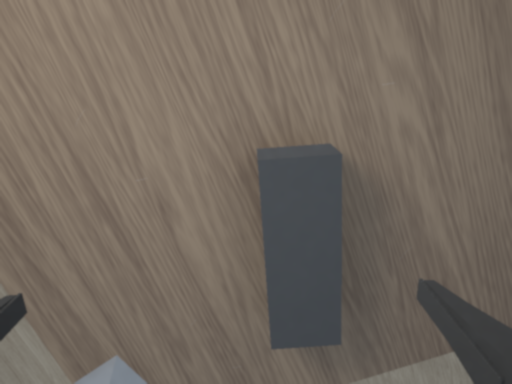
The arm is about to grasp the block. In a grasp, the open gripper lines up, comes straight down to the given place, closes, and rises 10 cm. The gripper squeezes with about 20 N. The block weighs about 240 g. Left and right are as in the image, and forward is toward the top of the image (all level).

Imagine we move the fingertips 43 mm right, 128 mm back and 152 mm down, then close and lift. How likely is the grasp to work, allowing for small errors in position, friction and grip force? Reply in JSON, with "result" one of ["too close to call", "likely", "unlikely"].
{"result": "likely"}

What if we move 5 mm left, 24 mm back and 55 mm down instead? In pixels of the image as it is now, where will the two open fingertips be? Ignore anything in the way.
(100, 273) and (341, 264)

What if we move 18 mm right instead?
(92, 302) and (483, 287)

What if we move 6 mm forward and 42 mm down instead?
(89, 220) and (369, 210)

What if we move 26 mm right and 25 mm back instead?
(133, 376) and (494, 363)

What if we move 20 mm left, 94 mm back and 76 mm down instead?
(106, 363) and (295, 356)

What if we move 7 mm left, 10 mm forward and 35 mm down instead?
(59, 217) and (356, 206)
